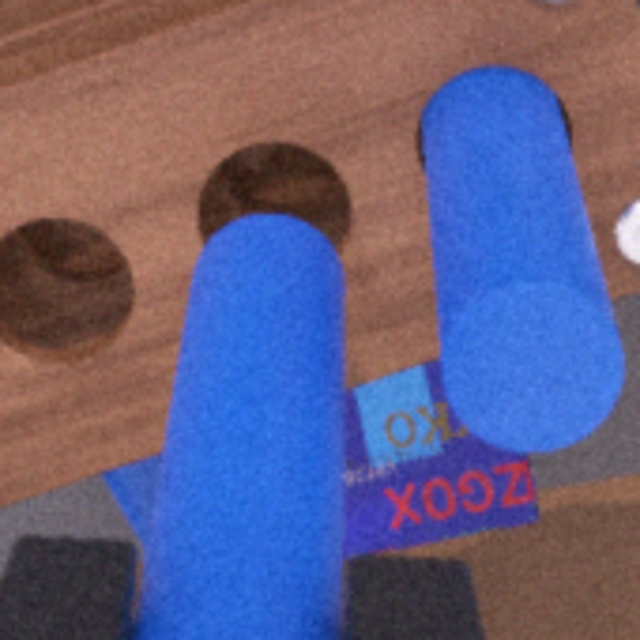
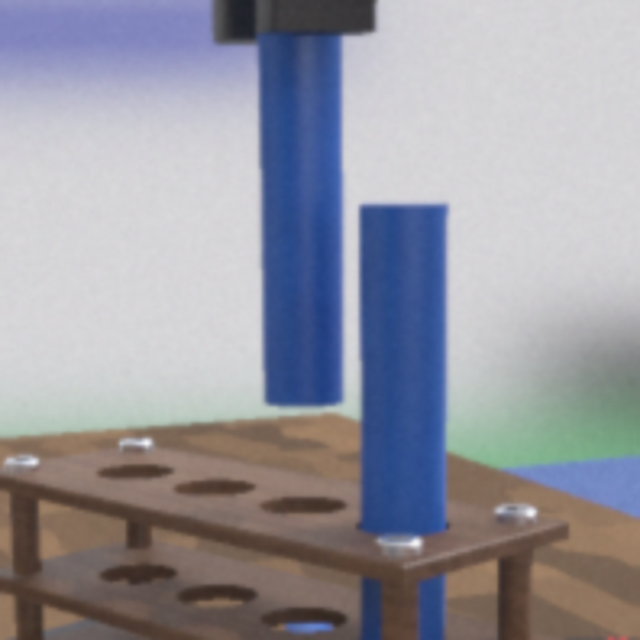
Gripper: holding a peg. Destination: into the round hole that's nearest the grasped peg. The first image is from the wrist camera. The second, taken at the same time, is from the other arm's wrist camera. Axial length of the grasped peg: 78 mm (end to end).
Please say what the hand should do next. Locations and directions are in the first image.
It's lined up and straight, so slide it straight in.
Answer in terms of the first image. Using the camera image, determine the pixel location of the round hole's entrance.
[274, 216]
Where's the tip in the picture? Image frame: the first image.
[268, 286]
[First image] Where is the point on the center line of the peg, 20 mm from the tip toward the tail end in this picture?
[258, 397]
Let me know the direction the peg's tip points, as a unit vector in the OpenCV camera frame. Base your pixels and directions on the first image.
[-0.01, -0.18, 0.98]
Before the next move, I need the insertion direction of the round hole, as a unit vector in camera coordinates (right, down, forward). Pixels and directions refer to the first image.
[-0.01, -0.18, 0.98]
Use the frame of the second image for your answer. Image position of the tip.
[303, 401]
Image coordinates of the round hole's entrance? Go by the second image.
[303, 505]
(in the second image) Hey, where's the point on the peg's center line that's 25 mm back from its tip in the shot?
[302, 233]
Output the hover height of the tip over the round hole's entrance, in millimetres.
16.0 mm
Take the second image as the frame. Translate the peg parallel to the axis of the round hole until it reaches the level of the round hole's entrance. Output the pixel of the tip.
[304, 505]
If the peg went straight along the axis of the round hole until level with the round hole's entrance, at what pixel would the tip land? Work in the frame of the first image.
[275, 213]
